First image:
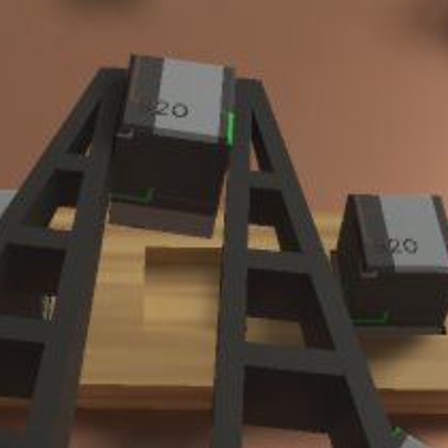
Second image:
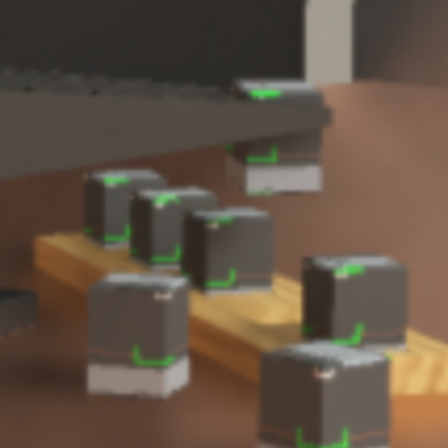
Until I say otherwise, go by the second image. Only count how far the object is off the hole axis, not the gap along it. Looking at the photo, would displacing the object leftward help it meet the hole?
No
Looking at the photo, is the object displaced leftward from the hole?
Yes
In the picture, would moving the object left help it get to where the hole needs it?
No
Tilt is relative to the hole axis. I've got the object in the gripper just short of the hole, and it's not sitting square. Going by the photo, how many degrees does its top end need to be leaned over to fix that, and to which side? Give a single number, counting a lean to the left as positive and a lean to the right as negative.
2°
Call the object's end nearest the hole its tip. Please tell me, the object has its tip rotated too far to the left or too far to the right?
Too far to the left.
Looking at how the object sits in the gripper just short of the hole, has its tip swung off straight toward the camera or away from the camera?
Its tip has swung 4° away from the camera.
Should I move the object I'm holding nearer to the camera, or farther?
I should move it nearer.
